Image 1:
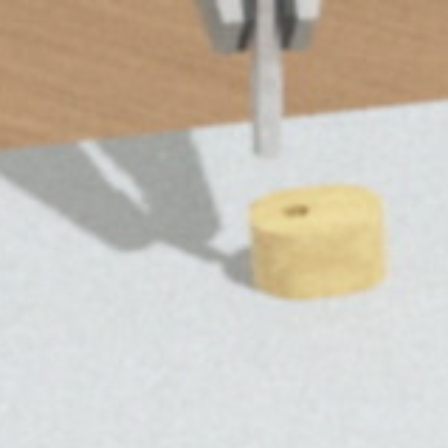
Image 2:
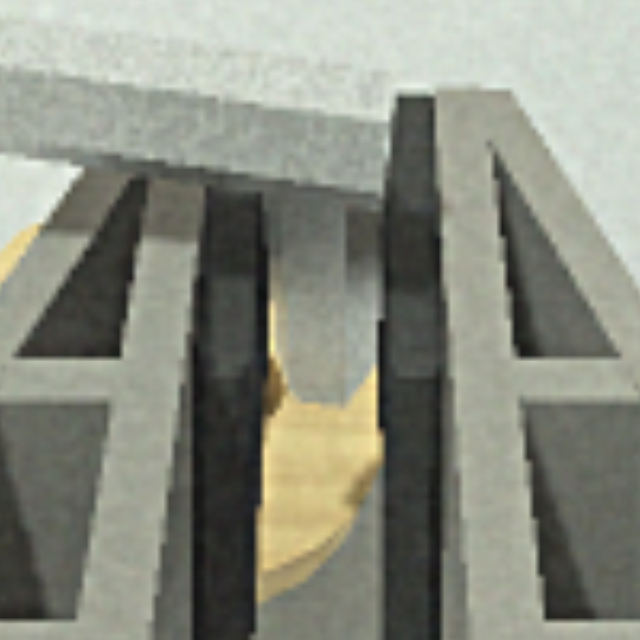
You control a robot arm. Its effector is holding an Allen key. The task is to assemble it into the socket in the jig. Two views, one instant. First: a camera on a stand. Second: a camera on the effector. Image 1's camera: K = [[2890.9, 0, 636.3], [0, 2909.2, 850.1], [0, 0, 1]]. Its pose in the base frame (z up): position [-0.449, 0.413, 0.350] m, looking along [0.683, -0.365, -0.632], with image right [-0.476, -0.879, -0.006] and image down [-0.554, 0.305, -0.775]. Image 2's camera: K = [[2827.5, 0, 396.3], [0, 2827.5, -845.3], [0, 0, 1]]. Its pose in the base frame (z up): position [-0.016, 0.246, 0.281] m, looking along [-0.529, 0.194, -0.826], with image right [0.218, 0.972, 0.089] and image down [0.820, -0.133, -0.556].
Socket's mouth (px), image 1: (295, 210)
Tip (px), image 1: (267, 154)
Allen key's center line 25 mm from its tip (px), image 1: (264, 4)
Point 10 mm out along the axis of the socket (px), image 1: (290, 154)
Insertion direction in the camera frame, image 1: [0.01, 0.77, 0.63]
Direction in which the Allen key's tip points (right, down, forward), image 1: [-0.06, 0.79, 0.62]
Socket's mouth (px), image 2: (236, 387)
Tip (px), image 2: (325, 357)
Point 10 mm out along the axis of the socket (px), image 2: (245, 345)
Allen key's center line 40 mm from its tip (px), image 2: (321, 117)
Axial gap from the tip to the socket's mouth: 10.2 mm
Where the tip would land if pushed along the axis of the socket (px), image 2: (311, 400)
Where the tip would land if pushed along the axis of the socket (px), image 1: (272, 212)

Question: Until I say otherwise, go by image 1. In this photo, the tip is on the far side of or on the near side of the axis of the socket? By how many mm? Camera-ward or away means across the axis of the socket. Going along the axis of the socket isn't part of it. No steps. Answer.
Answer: 0.0 mm

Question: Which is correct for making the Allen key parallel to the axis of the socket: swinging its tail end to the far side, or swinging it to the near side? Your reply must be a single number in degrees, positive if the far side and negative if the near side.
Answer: -1

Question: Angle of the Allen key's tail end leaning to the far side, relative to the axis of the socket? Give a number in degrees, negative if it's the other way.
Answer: 1

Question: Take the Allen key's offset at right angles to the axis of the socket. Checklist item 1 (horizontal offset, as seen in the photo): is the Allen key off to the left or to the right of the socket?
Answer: Left

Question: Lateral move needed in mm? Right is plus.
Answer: 3.7 mm

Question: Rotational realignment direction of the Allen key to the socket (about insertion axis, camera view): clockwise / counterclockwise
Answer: counterclockwise

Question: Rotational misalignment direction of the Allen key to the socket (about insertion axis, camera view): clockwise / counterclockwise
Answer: clockwise

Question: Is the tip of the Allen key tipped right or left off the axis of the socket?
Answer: Left

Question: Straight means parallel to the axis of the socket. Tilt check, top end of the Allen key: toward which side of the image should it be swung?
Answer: Left
